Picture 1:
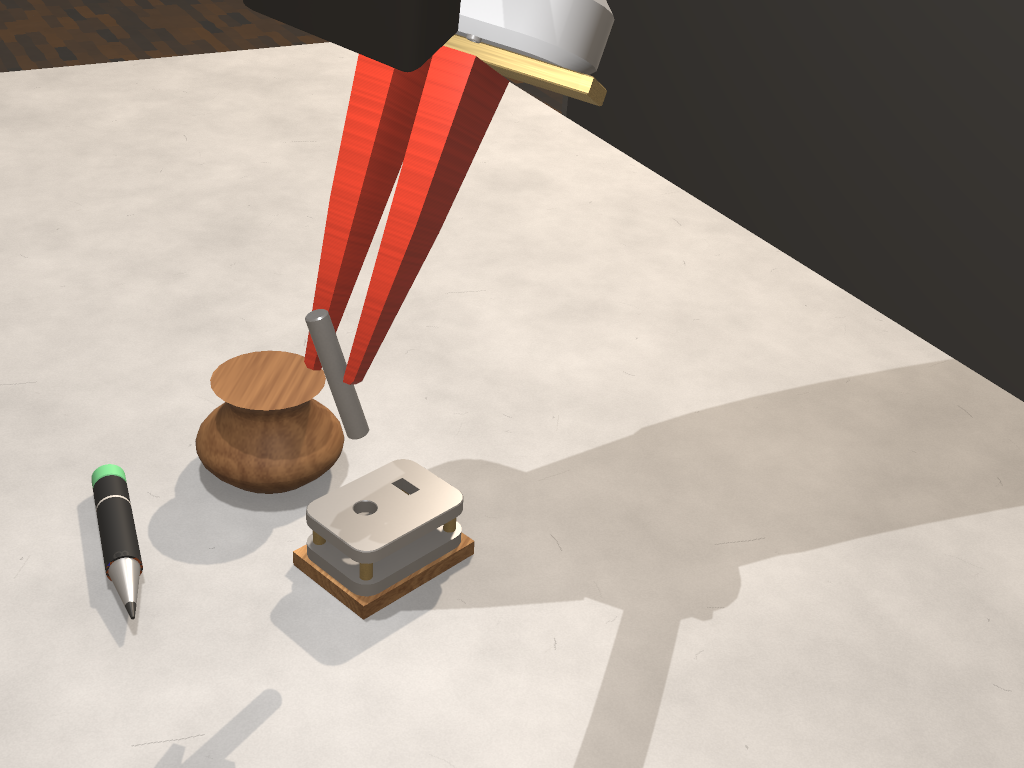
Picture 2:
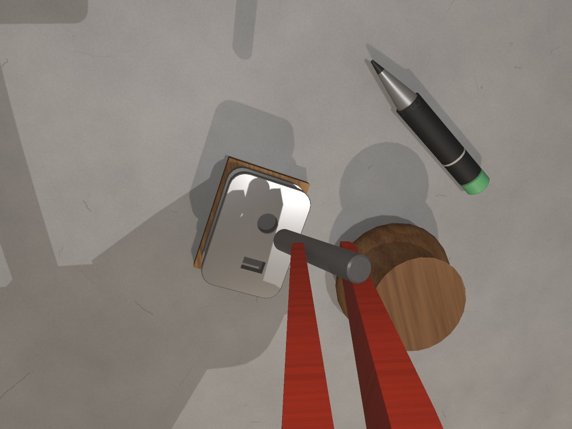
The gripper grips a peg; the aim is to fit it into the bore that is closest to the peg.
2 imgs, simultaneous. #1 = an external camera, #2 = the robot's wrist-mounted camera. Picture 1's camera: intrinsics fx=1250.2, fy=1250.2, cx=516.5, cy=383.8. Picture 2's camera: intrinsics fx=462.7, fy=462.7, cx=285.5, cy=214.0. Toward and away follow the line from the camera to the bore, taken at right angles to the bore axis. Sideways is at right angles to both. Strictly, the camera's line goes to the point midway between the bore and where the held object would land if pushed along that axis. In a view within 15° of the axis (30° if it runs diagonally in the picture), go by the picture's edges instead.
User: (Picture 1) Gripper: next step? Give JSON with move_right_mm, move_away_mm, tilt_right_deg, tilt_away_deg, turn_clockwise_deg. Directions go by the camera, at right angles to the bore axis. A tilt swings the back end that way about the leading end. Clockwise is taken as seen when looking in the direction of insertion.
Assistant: {"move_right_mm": 2.6, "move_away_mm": 2.3, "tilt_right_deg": 17, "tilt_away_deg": -3, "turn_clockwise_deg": 0}
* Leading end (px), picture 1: (358, 433)
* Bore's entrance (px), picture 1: (365, 507)
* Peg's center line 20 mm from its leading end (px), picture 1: (342, 387)
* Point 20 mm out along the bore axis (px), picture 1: (365, 464)
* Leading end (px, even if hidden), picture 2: (282, 239)
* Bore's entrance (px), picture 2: (267, 223)
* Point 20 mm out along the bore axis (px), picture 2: (274, 236)
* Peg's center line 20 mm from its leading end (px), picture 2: (308, 249)
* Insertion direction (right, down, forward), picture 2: [-0.17, -0.24, 0.96]
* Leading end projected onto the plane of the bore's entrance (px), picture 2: (270, 216)
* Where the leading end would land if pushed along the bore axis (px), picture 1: (358, 511)
